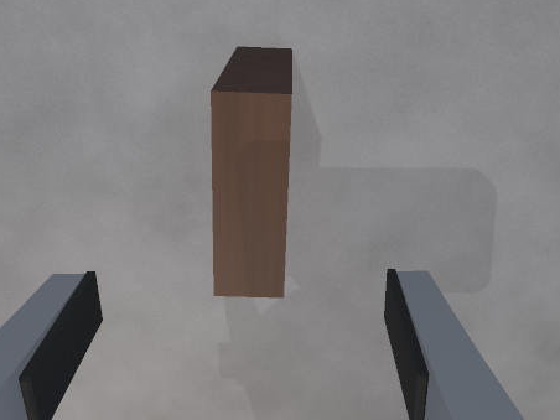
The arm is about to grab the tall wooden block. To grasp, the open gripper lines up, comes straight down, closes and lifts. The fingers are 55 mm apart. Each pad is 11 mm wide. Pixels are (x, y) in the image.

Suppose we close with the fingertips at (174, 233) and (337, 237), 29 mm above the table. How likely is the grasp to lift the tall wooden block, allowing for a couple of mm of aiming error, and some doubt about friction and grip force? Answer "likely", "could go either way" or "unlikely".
likely
